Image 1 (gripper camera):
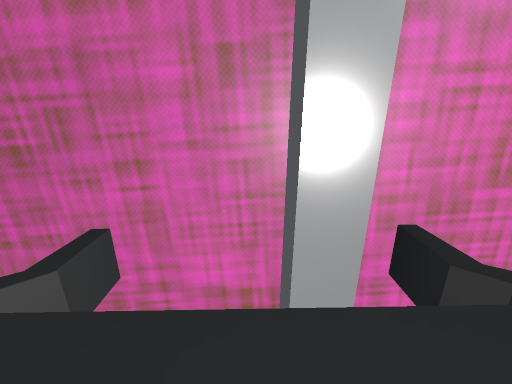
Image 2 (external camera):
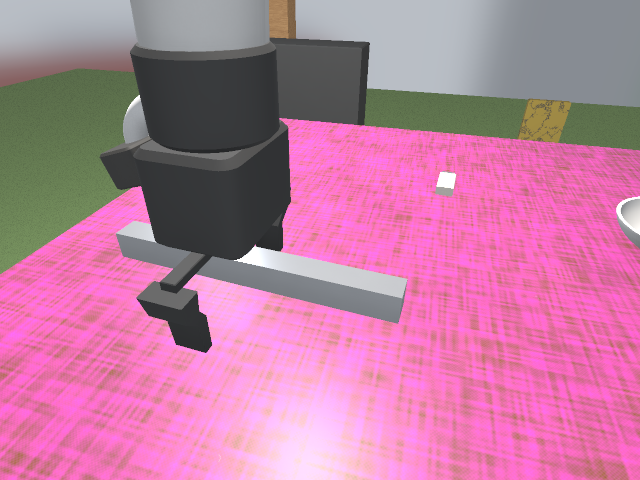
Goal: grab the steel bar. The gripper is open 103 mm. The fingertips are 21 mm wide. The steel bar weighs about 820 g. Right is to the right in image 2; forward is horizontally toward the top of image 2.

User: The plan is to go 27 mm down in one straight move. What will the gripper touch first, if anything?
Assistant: The table
